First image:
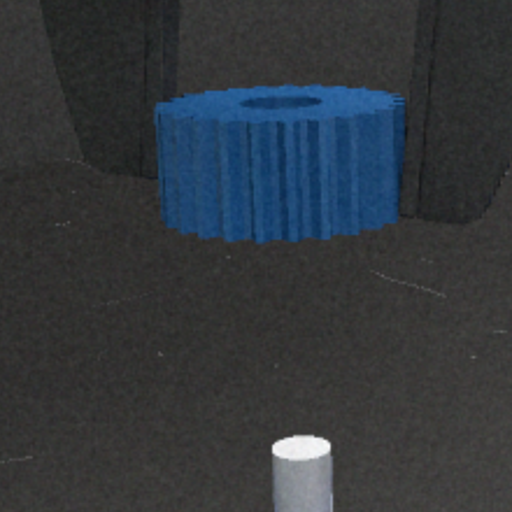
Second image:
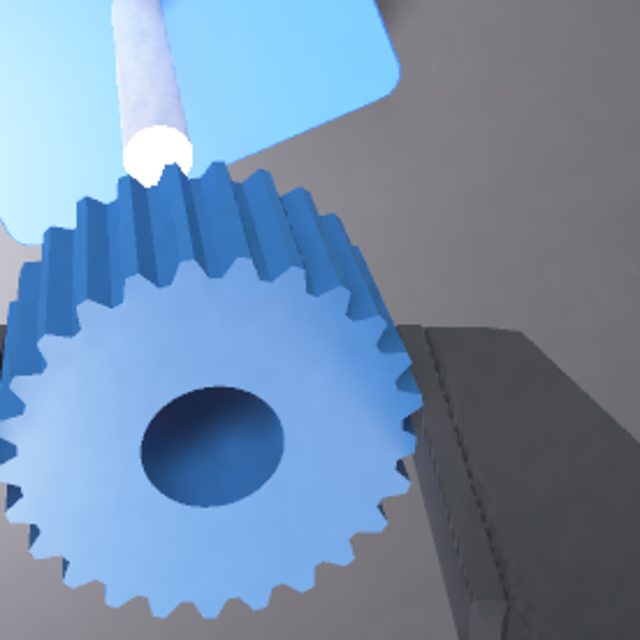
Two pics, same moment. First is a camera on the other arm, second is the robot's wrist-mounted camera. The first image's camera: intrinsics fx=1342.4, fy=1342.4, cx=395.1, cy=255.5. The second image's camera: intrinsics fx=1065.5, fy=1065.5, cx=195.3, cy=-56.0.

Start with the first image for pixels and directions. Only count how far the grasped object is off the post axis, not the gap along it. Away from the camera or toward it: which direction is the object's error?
Toward the camera.
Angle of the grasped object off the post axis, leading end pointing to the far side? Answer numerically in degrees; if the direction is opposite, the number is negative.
0
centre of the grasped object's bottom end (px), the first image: (285, 212)
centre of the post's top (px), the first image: (301, 447)
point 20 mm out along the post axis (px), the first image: (295, 289)
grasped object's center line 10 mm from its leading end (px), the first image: (281, 125)
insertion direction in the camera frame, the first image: [0.02, 0.97, 0.26]
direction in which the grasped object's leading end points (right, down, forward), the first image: [0.02, 0.97, 0.26]
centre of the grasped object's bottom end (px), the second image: (193, 327)
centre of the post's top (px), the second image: (158, 157)
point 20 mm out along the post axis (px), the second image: (174, 267)
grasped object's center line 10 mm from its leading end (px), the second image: (208, 419)
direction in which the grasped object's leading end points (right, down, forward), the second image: [-0.10, -0.28, 0.96]
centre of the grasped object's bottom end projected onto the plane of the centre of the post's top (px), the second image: (164, 150)
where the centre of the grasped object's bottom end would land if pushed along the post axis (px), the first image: (294, 450)
